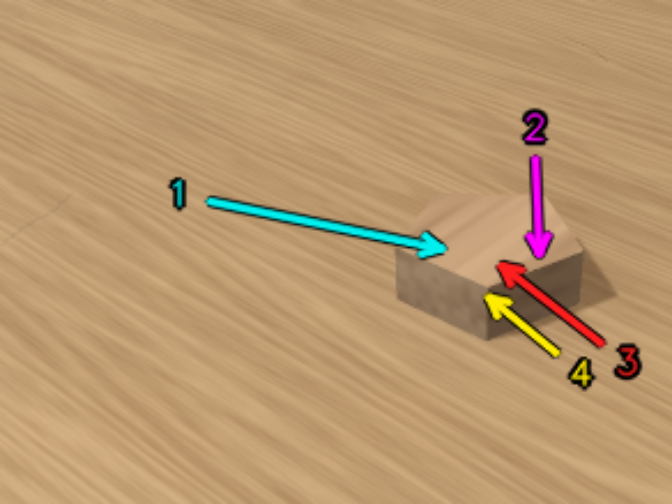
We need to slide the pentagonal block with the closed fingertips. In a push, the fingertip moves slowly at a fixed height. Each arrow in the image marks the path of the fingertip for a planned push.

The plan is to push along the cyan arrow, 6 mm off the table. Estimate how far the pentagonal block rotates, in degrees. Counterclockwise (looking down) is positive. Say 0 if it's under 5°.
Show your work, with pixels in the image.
The push goes from (210, 201) to (441, 248).
In the image, it goes mostly right.
The center of mass is at (488, 259).
The push's line passes through the center of mass.
Pushing right, through the center of mass, slides it with almost no turn.
Answer: 0
